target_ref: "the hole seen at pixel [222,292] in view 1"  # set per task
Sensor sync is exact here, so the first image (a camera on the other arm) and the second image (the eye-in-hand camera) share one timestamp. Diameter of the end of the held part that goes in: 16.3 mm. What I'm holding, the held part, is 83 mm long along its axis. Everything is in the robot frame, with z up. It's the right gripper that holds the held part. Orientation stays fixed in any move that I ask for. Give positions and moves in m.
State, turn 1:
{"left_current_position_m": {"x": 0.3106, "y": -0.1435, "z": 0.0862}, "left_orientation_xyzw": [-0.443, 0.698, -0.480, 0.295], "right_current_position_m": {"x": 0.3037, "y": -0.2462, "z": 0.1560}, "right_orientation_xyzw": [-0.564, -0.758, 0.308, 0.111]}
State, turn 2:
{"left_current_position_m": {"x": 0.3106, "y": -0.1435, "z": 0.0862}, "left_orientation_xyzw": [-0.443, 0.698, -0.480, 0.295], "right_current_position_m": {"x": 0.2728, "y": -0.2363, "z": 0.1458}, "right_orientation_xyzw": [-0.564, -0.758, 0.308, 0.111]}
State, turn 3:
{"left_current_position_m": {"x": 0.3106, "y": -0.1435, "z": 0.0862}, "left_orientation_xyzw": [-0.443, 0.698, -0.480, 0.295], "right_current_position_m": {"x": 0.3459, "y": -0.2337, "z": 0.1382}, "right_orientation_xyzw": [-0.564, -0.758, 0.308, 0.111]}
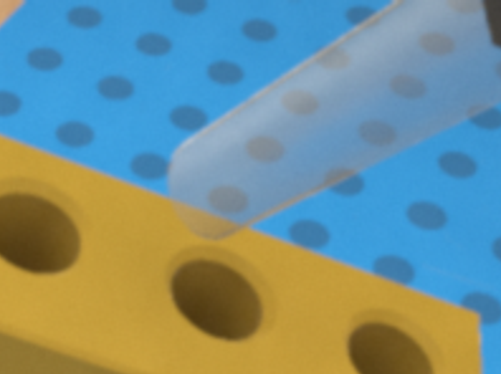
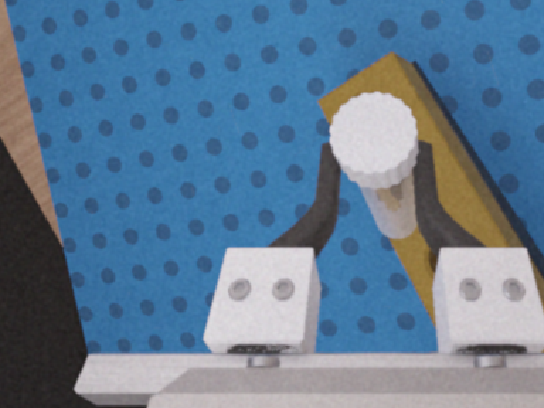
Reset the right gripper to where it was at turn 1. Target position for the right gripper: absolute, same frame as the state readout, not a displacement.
{"x": 0.3037, "y": -0.2462, "z": 0.1560}
